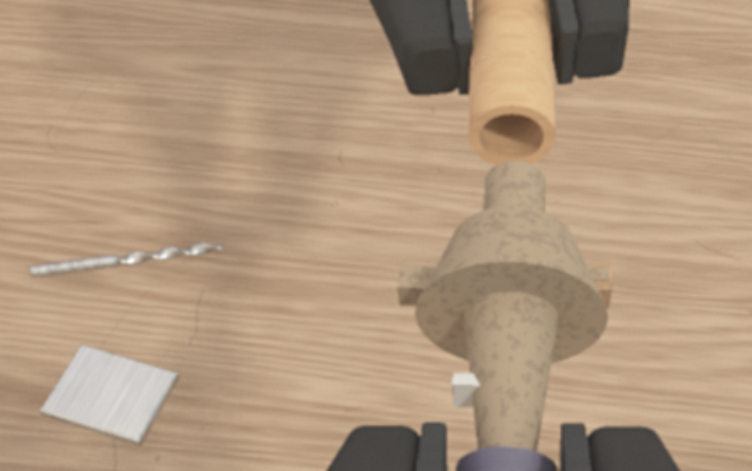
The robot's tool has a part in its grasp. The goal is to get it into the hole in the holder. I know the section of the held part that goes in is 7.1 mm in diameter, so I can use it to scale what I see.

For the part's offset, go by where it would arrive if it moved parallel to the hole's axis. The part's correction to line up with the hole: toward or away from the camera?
Away

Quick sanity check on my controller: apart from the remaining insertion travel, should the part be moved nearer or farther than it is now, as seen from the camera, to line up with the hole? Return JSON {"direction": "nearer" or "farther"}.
{"direction": "farther"}

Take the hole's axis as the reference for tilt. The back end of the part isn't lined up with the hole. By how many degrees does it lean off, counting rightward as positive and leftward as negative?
-2°

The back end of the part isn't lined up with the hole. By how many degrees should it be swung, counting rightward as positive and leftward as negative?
+2°

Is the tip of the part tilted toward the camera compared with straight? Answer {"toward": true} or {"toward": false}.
{"toward": true}

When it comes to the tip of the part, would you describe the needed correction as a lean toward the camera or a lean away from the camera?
Away
